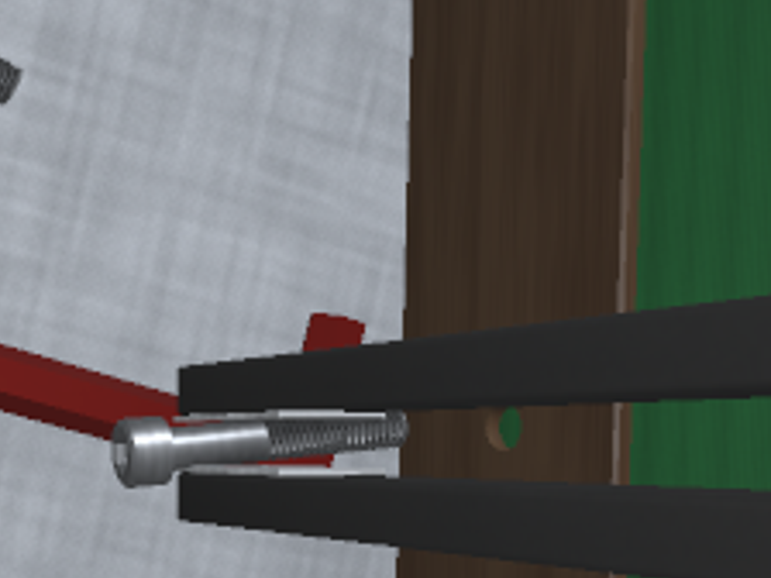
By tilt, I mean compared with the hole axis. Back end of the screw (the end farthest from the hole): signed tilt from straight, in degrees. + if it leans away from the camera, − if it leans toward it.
9°

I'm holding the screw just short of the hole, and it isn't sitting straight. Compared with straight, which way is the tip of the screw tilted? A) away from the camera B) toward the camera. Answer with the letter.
B

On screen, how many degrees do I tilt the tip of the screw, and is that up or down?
6°, down

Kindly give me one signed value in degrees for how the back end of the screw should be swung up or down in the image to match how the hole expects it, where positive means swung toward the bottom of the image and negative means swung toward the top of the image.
-6°

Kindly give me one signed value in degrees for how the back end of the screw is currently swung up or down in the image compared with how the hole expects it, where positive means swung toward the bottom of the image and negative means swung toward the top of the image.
+6°
